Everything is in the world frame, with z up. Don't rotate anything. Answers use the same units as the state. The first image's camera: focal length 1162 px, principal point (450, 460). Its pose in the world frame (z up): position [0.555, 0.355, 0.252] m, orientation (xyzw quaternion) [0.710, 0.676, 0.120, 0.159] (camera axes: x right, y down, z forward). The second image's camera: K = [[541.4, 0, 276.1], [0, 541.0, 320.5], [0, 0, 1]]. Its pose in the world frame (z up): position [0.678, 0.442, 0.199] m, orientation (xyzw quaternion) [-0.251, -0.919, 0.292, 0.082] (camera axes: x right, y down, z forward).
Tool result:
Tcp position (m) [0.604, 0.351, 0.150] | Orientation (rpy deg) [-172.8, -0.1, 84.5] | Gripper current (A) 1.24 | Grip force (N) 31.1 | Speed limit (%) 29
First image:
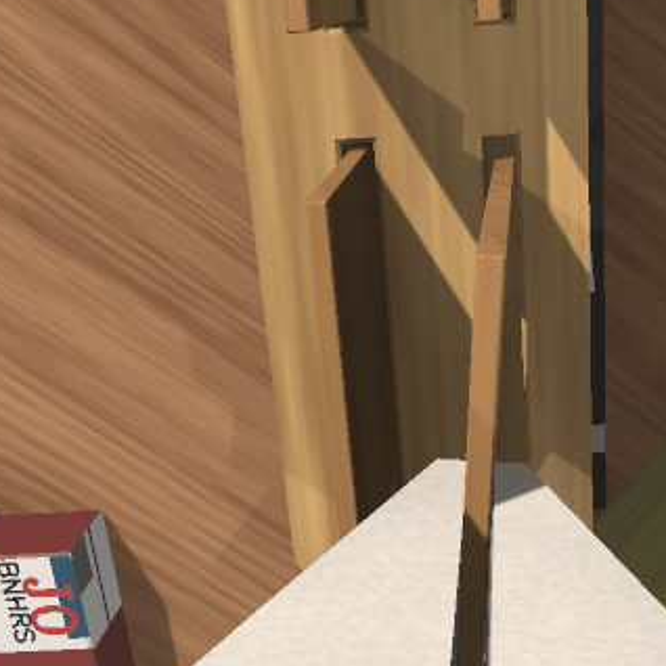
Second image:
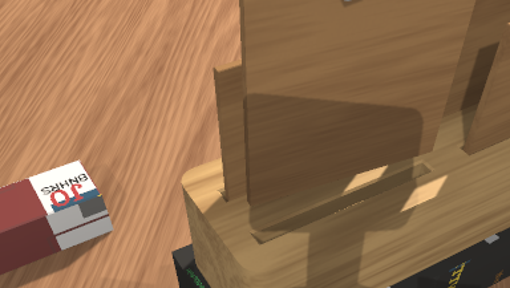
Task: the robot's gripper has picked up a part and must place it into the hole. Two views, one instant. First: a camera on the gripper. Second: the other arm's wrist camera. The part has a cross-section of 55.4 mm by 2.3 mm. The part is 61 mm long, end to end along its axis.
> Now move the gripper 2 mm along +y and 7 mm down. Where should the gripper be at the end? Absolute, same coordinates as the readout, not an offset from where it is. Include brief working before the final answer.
Now at [0.604, 0.351, 0.150]
Move by [0.000, 0.002, -0.007]
x: 0.604 + 0.000 = 0.604
y: 0.351 + 0.002 = 0.353
z: 0.150 - 0.007 = 0.143
Final answer: [0.604, 0.353, 0.143]
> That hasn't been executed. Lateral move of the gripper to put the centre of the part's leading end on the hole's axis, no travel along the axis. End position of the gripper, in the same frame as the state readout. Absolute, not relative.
[0.603, 0.353, 0.150]
